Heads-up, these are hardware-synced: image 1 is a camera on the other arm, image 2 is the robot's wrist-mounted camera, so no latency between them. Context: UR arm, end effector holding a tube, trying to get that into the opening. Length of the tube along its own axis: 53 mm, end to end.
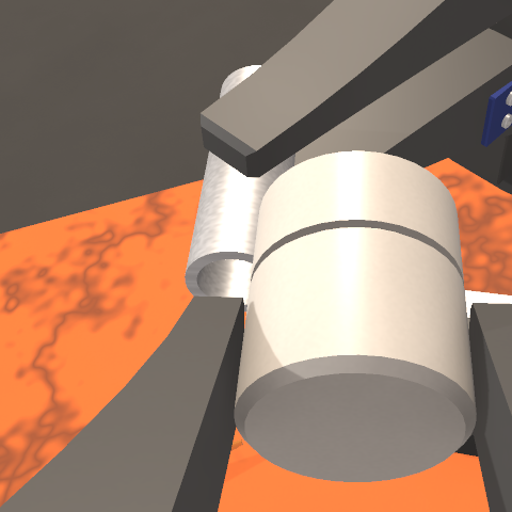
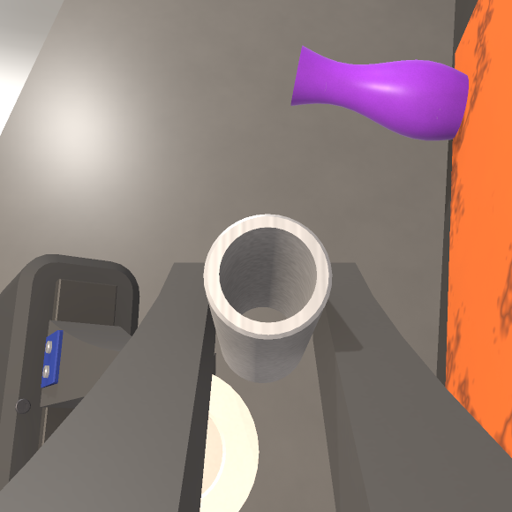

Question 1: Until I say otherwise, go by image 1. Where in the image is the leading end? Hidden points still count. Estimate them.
(234, 282)
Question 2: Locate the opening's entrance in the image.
(358, 222)
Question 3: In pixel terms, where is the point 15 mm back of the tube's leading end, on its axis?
(243, 221)
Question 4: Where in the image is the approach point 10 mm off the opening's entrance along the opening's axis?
(359, 180)
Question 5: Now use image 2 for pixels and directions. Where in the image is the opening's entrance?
(174, 452)
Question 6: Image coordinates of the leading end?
(262, 339)
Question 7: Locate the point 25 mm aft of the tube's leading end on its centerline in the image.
(264, 314)
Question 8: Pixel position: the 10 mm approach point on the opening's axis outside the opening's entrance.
(168, 451)
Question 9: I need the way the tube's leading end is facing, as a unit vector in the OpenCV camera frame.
[-0.03, 0.36, 0.93]
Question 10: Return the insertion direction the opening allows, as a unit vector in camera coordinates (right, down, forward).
[-0.03, 0.36, 0.93]
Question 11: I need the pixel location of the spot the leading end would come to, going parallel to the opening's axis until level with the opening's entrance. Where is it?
(262, 339)
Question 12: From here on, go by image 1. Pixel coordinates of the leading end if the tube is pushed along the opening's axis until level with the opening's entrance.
(234, 283)
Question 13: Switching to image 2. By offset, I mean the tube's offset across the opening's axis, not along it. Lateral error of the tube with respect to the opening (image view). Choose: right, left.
Right
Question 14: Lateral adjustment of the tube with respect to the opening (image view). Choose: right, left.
Left
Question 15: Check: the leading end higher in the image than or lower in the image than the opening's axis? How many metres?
higher, 0.0221 m
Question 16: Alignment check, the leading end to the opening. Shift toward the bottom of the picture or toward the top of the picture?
down
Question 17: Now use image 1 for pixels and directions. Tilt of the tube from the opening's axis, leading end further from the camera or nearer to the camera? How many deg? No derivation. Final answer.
0°
